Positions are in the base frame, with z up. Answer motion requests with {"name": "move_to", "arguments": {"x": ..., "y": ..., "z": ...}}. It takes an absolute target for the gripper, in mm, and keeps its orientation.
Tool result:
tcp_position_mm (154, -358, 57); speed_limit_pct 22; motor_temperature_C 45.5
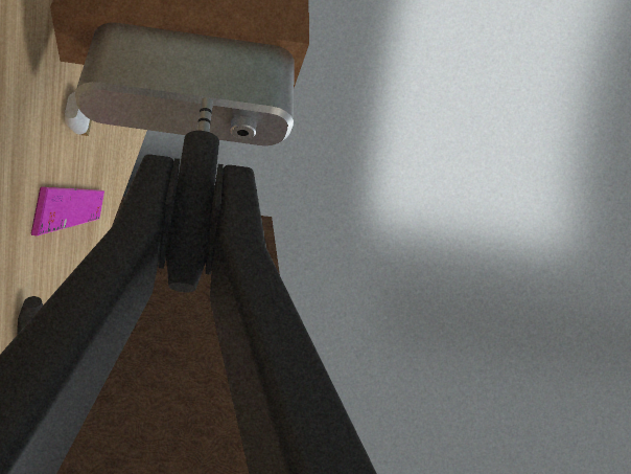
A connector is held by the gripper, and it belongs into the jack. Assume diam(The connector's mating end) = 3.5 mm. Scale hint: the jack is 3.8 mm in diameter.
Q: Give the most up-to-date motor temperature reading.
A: 45.5 C

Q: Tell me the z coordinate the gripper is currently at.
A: 57
